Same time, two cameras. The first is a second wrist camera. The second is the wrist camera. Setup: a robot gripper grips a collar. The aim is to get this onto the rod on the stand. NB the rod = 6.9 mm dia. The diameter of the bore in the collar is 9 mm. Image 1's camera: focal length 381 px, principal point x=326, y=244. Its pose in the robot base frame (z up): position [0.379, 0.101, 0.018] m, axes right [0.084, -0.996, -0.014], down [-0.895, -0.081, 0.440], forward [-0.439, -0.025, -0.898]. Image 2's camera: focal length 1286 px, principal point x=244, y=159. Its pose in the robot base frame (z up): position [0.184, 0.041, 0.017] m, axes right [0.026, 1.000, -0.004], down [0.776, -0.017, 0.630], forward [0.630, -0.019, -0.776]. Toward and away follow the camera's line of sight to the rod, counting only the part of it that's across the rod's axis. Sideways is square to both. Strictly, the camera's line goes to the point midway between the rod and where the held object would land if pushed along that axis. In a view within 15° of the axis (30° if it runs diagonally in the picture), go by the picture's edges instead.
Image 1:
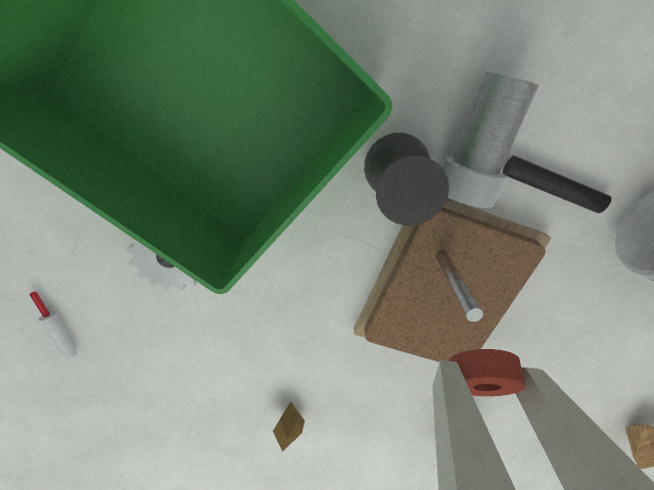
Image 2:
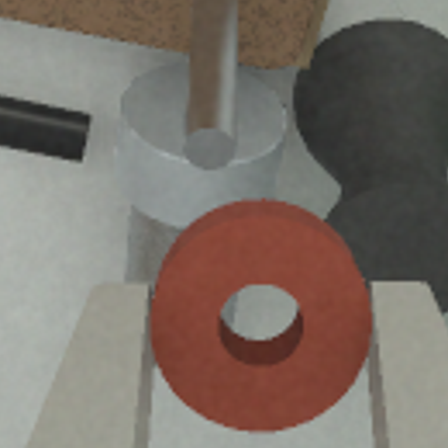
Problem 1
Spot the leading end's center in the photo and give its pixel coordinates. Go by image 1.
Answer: x=483, y=360

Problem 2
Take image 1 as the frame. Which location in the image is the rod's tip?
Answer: x=474, y=315

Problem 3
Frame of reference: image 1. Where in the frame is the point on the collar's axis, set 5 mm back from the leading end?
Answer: x=485, y=374

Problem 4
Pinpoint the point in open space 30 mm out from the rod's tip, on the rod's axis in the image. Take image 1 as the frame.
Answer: x=503, y=367

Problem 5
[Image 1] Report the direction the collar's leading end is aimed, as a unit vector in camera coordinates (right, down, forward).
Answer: [0.08, -0.82, 0.57]

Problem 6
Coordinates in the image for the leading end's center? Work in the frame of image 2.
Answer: x=258, y=301

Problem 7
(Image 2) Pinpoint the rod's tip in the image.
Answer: x=209, y=149

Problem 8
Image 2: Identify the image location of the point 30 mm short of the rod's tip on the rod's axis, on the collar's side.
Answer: x=202, y=318

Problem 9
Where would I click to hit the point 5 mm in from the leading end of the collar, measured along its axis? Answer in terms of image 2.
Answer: x=259, y=314

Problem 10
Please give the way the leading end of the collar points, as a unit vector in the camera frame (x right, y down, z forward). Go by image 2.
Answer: [-0.01, -0.17, 0.99]

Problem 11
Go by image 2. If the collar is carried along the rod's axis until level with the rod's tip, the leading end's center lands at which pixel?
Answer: x=257, y=148

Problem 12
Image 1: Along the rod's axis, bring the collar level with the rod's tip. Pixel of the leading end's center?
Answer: x=460, y=314

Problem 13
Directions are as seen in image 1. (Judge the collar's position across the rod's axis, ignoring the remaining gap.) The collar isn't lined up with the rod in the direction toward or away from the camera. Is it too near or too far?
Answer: Too near

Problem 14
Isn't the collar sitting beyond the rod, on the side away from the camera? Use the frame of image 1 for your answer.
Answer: No

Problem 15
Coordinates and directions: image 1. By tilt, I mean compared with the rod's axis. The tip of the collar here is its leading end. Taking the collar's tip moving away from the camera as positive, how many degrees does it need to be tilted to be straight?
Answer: 24°

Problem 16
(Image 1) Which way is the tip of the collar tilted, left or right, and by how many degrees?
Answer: Right, 18 degrees

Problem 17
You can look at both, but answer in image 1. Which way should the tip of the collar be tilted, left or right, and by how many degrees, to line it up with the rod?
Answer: Left, 18 degrees

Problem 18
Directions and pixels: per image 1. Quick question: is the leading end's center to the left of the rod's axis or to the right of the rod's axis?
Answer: left

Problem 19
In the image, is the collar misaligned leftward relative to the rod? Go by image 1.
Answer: Yes
